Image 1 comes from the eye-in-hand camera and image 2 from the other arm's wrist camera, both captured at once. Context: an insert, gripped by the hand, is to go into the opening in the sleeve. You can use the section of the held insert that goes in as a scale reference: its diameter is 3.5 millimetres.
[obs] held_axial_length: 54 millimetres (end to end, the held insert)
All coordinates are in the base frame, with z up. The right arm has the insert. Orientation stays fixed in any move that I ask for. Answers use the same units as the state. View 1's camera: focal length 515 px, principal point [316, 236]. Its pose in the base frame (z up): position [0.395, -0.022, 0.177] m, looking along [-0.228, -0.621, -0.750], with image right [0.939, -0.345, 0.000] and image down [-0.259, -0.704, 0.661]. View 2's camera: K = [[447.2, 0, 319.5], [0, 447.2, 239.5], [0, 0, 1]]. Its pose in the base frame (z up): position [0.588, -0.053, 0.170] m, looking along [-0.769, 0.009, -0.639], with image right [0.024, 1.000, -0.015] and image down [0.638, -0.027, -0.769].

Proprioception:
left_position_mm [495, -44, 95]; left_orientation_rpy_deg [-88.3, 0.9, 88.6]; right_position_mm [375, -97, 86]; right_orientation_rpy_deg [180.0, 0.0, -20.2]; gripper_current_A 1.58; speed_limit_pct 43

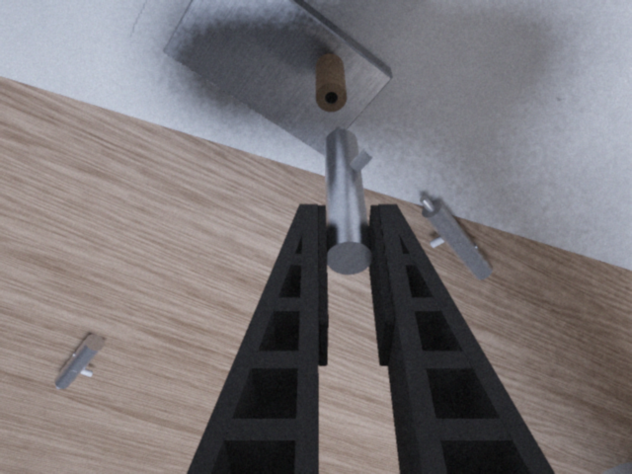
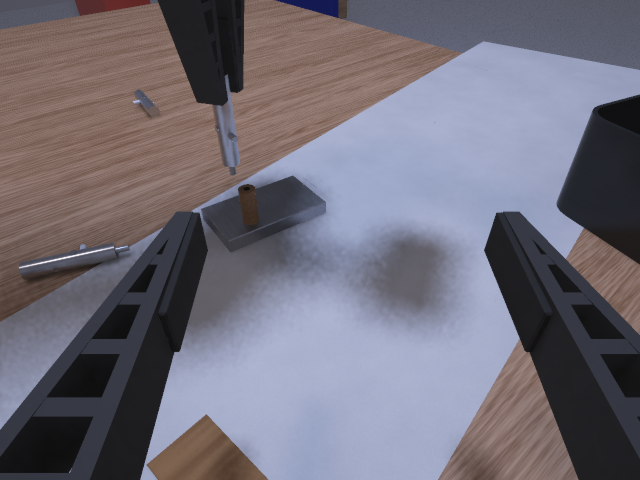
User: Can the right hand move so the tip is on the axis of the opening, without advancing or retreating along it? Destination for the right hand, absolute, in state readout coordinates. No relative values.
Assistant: [375, -91, 86]

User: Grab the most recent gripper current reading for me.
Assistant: 1.58 A
